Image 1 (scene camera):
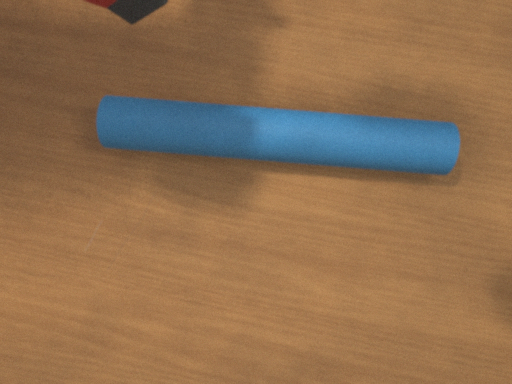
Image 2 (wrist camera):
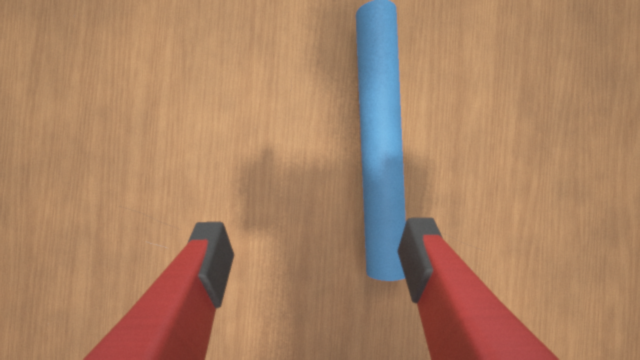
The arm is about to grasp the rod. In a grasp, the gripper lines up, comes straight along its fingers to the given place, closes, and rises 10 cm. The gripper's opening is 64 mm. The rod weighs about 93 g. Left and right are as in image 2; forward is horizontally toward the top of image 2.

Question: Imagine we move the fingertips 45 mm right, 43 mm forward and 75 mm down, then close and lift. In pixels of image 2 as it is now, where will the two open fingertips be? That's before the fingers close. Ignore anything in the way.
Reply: [335, 149] and [432, 147]

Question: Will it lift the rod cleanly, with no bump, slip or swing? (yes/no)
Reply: yes
